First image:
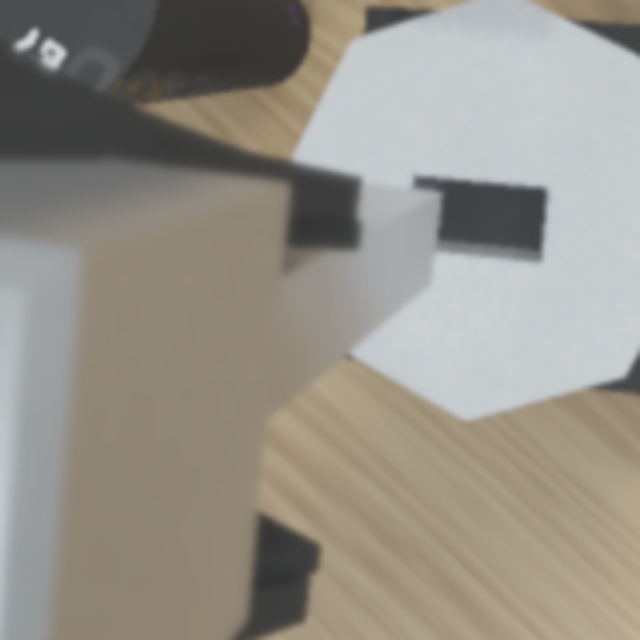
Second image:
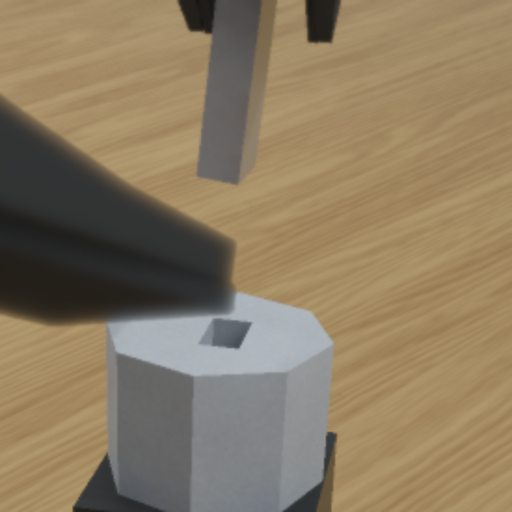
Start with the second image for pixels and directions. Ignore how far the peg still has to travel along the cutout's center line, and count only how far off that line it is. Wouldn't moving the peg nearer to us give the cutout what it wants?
No
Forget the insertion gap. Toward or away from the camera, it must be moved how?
Away from the camera
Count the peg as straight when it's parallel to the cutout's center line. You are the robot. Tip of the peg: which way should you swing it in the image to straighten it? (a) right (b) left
a
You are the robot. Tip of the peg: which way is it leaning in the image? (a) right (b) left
b
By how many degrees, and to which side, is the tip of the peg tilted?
5.0° to the left
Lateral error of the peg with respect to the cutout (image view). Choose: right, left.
Left
